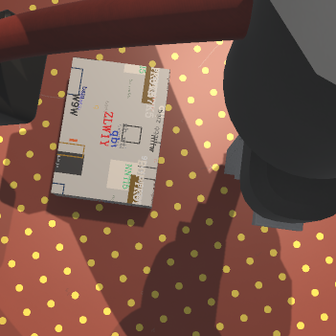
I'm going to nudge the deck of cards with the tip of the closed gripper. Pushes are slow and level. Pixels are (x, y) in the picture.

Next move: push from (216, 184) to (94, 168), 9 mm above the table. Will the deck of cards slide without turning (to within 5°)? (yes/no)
no

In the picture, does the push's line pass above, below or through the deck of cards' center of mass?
Below it

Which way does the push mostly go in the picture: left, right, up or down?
left
